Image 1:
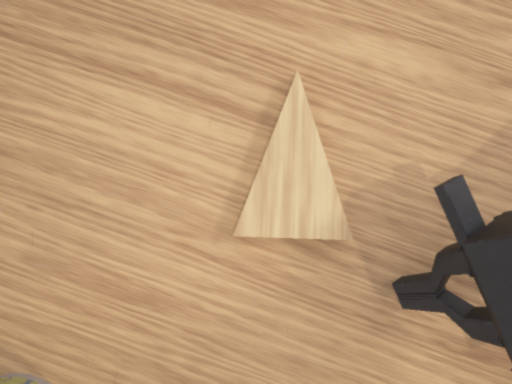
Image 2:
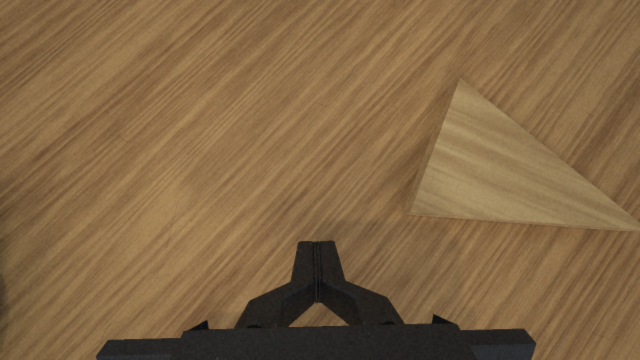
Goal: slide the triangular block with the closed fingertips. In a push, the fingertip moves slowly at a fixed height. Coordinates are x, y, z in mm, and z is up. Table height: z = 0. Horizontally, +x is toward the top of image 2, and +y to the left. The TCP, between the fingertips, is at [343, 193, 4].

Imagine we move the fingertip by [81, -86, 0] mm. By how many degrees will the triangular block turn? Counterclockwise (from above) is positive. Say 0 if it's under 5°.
-16

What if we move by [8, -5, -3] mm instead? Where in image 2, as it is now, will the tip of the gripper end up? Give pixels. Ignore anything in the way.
[326, 235]

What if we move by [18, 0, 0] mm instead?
[316, 212]

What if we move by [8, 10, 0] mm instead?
[295, 234]
